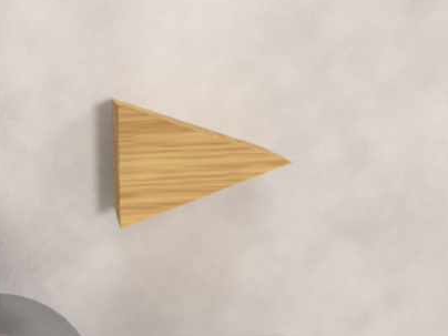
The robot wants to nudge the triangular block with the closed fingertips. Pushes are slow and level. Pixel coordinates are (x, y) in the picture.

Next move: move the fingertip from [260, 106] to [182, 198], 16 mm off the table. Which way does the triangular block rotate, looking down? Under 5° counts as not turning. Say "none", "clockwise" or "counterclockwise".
clockwise
